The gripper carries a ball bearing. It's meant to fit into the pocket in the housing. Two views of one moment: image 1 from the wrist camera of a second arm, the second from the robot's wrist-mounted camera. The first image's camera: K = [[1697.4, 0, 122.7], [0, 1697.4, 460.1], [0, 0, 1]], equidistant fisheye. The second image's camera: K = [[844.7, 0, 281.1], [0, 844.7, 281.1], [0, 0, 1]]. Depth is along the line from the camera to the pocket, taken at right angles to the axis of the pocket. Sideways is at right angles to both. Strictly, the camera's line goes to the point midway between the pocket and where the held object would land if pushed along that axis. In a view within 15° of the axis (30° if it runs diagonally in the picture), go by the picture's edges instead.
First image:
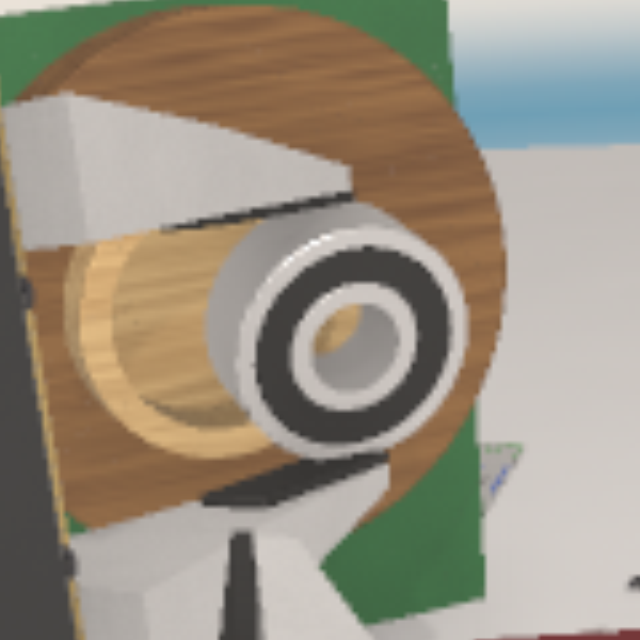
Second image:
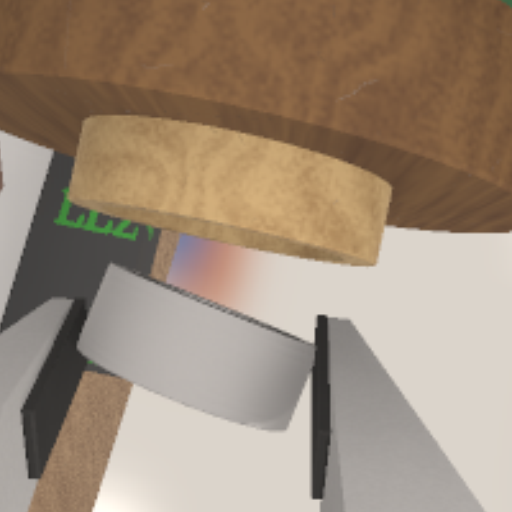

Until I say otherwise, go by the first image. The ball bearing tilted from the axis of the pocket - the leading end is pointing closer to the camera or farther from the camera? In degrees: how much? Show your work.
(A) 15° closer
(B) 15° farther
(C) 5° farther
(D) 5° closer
Leading end at [319, 313]
10 mm back along its center line: [342, 335]
If it were straight, that would be at [342, 324]
The difference has a component of 5.4 px farther from the camera
At about 5.73 px/mm, that's 5.4 / 5.73 = 0.9 mm
Its back end leans asin(0.9 / 10) = 5° that way, so its leading end points closer to the camera
Answer: D
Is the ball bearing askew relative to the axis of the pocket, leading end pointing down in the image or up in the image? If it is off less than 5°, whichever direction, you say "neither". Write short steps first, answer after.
Leading end at [319, 313]
10 mm back along its center line: [342, 335]
If it were straight, that would be at [342, 324]
The difference has a component of 9.6 px down in the image
At about 6.31 px/mm, that's 9.6 / 6.31 = 1.5 mm
Its back end leans asin(1.5 / 10) = 9° that way, so its leading end points up in the image
Answer: up
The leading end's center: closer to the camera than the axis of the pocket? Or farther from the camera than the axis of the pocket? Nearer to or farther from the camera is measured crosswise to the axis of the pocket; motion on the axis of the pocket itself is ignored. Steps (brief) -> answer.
The first image: leading end at [319, 313], pocket at [224, 314]
The second image: leading end at [216, 305], pocket at [223, 234]
Let g be the gap along the axis, d the offset away from the first image's camera, and s the offset downward in the first image
s ≈ -7.5 mm
In the first image it looks 13.3 mm out along the axis: 0.36 g + 0.93 d + 0.03 s = 13.3
In the second image it looks 12.4 mm out along the axis: 1.0 g + 0.05 d - 0.03 s = 12.4
Solving: g = 11.7 mm, d = 10.0 mm
Answer: farther
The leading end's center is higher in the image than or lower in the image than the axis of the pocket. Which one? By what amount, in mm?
7.5 mm higher
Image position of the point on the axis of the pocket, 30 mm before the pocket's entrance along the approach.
[287, 350]
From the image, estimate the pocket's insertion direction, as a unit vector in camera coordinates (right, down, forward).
[-0.26, -0.26, 0.93]
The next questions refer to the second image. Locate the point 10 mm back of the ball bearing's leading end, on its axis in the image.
[194, 358]
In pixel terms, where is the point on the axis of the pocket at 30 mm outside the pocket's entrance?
[184, 418]
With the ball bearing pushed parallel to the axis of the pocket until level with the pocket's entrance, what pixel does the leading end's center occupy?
[229, 240]
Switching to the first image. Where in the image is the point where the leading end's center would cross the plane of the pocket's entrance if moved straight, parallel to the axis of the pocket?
[294, 300]
